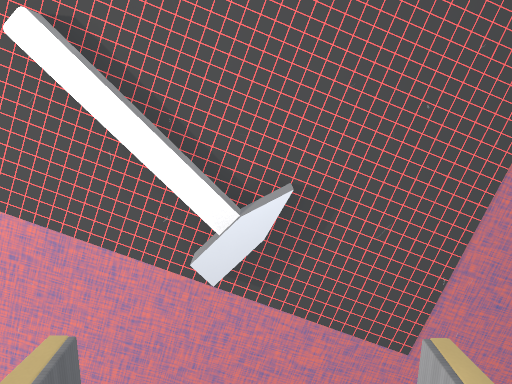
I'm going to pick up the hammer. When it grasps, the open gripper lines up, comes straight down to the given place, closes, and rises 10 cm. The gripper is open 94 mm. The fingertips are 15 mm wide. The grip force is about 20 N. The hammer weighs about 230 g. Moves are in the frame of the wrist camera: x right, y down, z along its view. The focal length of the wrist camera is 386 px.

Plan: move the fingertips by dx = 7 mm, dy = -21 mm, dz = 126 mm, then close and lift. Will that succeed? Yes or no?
No
